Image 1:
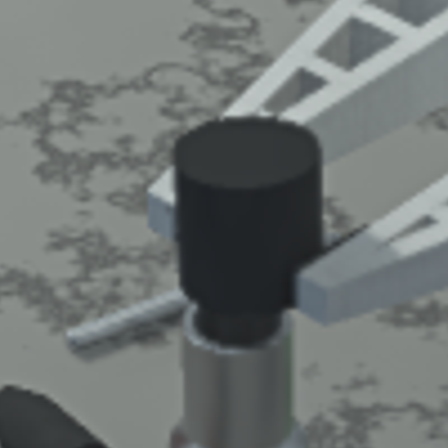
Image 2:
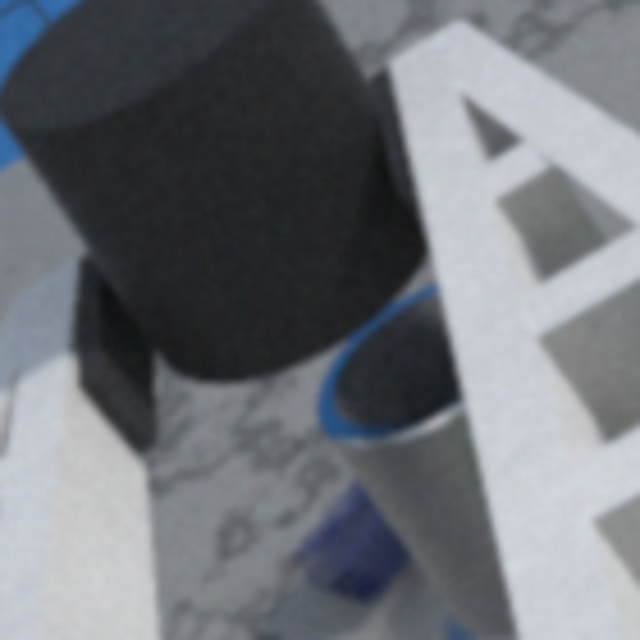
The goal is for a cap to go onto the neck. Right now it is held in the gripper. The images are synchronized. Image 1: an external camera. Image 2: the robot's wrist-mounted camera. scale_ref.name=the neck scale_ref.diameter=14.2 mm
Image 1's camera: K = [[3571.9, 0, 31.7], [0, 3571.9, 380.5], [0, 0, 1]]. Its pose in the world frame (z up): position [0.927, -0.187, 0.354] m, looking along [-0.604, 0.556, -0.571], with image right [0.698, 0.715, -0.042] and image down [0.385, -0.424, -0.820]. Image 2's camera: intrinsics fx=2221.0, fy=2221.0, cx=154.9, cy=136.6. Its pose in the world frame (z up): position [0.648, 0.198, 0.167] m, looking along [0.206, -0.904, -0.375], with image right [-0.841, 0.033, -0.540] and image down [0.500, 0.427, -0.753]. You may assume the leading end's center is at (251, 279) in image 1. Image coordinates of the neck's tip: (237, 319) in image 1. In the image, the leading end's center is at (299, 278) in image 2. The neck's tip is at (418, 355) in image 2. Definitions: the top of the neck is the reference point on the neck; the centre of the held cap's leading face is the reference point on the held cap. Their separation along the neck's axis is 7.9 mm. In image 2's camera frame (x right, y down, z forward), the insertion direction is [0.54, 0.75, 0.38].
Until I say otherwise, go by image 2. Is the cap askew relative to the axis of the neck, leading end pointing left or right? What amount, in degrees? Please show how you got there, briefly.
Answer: Leading end at (299, 278)
10 mm back along its center line: (214, 144)
If it were straight, that would be at (207, 148)
The difference has a component of 8.4 px right
At about 17.89 px/mm, that's 8.4 / 17.89 = 0.5 mm
Its upper end leans asin(0.5 / 10) = 3° that way, so its leading end points left
Answer: Left, 3 degrees
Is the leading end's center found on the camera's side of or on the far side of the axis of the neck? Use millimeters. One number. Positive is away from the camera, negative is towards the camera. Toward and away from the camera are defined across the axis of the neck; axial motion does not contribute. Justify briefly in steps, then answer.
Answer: Image 2: leading end at (299, 278), neck at (418, 355)
Image 1: leading end at (251, 279), neck at (237, 319)
Let g be the gap along the axis, d the offset away from image 2's camera, and s the offset to the right in image 2
s ≈ -3.1 mm
In image 2 it looks 7.4 mm out along the axis: 0.86 g + 0.51 d + 0.01 s = 7.4
In image 1 it looks 5.0 mm out along the axis: 0.83 g - 0.47 d + 0.3 s = 5.0
Solving: g = 7.9 mm, d = 1.3 mm
Answer: 1.3
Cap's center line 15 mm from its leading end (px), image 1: (247, 175)
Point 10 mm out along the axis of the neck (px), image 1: (236, 253)
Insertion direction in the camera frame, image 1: [0.04, 0.82, 0.57]
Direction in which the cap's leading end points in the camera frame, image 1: [0.07, 0.84, 0.54]
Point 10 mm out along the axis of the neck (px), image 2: (330, 229)
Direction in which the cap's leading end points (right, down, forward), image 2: [0.50, 0.77, 0.39]
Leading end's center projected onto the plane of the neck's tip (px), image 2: (368, 376)
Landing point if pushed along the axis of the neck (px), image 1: (252, 331)
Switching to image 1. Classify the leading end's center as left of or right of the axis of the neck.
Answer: Right
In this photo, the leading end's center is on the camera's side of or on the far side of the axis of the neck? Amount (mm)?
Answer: Camera's side, 2.8 mm
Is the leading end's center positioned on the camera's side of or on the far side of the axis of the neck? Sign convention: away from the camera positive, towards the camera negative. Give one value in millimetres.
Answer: -2.8
